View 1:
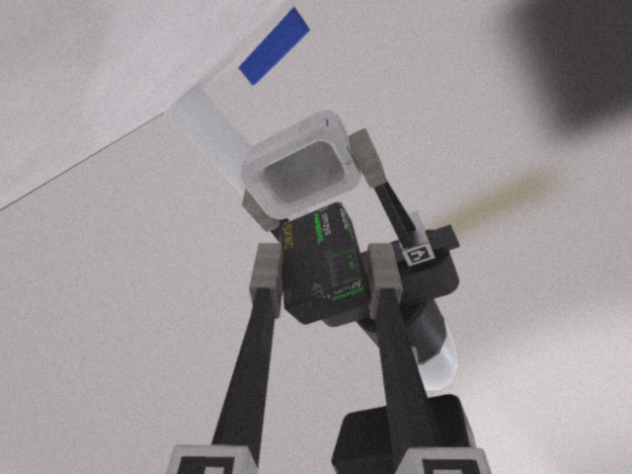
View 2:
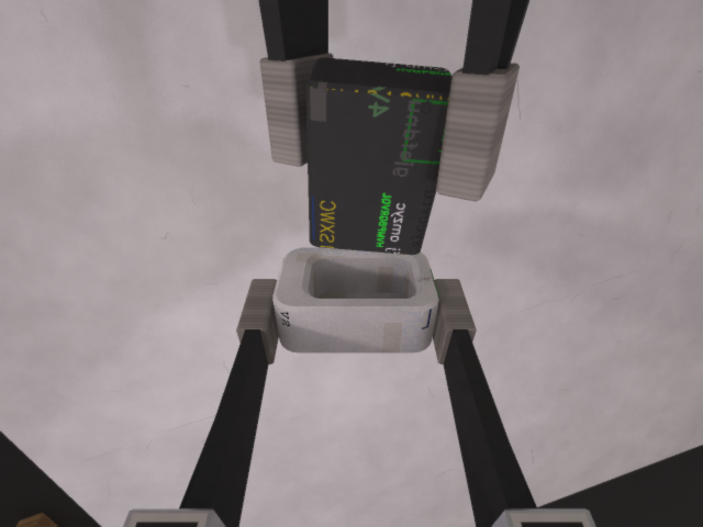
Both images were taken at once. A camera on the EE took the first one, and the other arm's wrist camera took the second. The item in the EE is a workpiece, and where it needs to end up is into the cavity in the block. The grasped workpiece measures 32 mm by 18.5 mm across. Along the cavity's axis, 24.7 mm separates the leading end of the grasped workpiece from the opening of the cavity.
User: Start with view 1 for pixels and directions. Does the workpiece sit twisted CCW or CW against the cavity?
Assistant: It sits twisted 3° CW.

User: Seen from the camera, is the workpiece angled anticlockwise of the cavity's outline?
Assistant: No

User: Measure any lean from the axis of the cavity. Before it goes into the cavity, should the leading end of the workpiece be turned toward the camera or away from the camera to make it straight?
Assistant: away

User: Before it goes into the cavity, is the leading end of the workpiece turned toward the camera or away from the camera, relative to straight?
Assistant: toward

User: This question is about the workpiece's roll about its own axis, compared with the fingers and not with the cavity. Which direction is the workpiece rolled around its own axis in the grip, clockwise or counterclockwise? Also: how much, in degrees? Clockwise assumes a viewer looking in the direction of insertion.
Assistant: Counterclockwise, 24 deg

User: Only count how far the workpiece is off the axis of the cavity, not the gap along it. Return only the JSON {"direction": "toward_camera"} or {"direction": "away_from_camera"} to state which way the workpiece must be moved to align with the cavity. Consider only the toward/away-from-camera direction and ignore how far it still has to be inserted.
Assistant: {"direction": "toward_camera"}

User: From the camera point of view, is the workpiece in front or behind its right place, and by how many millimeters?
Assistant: Behind, 11.1 mm

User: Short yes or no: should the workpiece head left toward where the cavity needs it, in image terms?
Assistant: Yes
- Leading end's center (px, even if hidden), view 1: (315, 224)
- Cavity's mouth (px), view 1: (303, 176)
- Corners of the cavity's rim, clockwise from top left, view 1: (258, 172), (326, 138), (348, 180), (284, 208)
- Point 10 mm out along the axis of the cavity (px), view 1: (303, 186)
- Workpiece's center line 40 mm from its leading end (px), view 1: (327, 296)
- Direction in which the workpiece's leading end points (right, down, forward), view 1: [-0.12, -0.73, 0.67]
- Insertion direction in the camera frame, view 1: [0.01, -0.66, 0.75]
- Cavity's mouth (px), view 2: (362, 272)
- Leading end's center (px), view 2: (365, 232)
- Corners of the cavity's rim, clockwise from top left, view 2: (312, 253), (410, 253), (419, 295), (305, 295)
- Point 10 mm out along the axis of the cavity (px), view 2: (362, 250)
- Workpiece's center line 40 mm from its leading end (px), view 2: (381, 94)
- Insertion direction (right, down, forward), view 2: [0.00, 0.82, 0.57]
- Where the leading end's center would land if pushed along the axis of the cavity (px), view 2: (363, 295)
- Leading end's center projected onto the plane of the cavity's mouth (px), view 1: (316, 195)

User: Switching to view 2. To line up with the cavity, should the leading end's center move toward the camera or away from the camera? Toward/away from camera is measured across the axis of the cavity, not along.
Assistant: Away
